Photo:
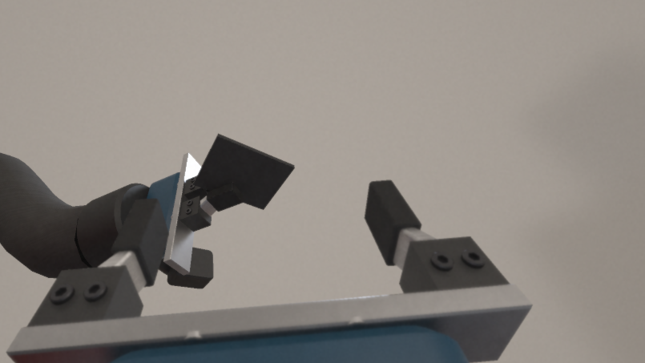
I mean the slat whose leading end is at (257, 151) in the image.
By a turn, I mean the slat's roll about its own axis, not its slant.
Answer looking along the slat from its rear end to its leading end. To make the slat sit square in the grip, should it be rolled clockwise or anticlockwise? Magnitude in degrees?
6 degrees clockwise
